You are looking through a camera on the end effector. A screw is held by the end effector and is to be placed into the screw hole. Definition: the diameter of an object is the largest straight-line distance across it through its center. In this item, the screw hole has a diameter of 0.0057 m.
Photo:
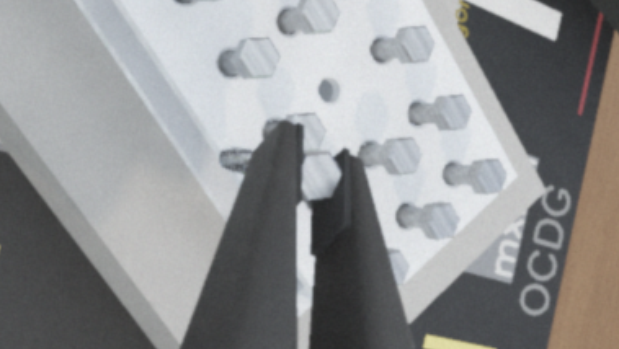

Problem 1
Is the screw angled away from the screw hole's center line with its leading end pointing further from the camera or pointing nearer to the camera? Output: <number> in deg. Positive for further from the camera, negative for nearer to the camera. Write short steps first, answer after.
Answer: If it were straight, the screw would be seen about 23° from end-on
It's seen about 22° from end-on
Its rear end leans 23 - 22 = 1° nearer to the camera, so its leading end points further from the camera
So: 1

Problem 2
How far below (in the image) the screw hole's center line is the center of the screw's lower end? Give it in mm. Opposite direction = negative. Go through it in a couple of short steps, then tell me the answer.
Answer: Leading end at (229,158), screw hole at (330,90)
Gap along the axis ≈ 7.6 mm
Pushed straight in, it lands at (215,157)
Its miss has a component of 63.4 px toward the bottom of the picture
Scale that way ≈ 4.68 px/mm
Offset = 63.4 / 4.68 = 13.5 mm
So: 13.5

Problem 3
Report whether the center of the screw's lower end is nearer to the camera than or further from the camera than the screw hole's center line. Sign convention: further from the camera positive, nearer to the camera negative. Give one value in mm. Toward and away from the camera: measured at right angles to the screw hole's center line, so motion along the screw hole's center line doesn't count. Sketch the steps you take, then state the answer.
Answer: Leading end at (229,158), screw hole at (330,90)
Gap along the axis ≈ 7.6 mm
Pushed straight in, it lands at (215,157)
Its miss has a component of 117.7 px nearer to the camera
Scale that way ≈ 4.23 px/mm
Offset = 117.7 / 4.23 = 27.8 mm
So: -27.8
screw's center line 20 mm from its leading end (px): (270,166)
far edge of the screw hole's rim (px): (342,89)
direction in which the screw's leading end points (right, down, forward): [-0.45, -0.07, 0.89]
